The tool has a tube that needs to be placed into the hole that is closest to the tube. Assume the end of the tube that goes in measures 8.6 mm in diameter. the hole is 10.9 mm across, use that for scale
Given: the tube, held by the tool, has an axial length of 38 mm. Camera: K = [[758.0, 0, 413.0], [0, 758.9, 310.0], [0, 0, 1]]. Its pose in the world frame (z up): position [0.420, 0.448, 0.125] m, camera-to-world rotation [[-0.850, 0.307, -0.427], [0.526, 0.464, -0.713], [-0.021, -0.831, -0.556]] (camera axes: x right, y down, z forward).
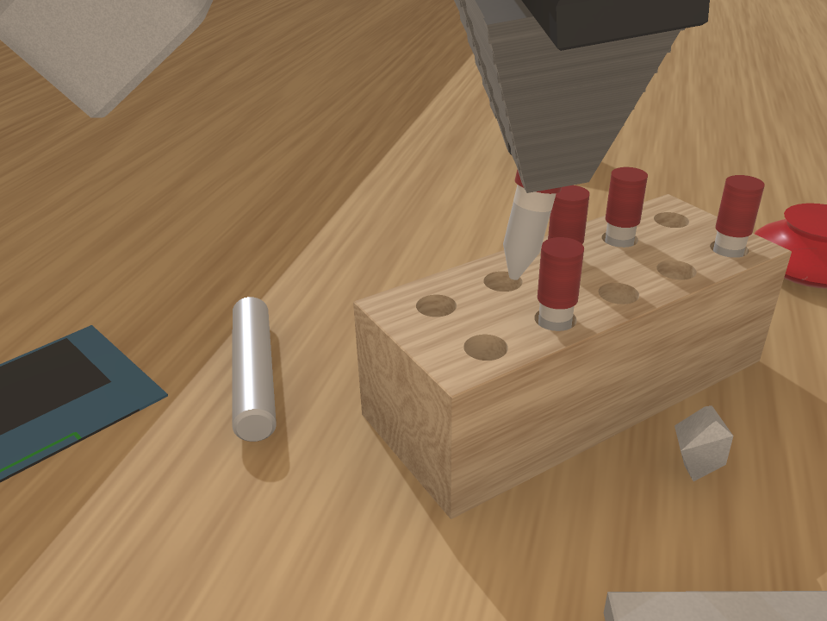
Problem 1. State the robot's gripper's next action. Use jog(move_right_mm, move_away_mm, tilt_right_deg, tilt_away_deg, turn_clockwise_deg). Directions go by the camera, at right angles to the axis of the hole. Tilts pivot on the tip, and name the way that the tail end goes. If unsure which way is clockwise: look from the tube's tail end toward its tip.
jog(-5.8, -1.2, -10, -7, 0)

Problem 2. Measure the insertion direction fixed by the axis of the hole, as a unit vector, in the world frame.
[0.00, 0.00, -1.00]

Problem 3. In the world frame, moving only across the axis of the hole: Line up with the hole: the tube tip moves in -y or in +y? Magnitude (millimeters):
-y, 2.7 mm

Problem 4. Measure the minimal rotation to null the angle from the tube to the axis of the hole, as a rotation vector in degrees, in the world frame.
[1, 12, 0]

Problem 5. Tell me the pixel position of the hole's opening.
[485, 347]

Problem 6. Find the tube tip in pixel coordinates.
[513, 277]

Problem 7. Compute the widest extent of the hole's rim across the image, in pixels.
44 px

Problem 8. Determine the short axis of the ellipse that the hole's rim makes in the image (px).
26 px

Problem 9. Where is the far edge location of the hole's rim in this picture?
[486, 334]

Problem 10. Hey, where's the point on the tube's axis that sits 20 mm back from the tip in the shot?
[534, 197]

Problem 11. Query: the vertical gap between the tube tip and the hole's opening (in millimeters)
19.6 mm

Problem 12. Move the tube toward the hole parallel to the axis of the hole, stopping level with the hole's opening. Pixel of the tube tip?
[509, 345]

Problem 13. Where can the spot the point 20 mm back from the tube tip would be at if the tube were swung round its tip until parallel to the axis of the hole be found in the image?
[518, 199]
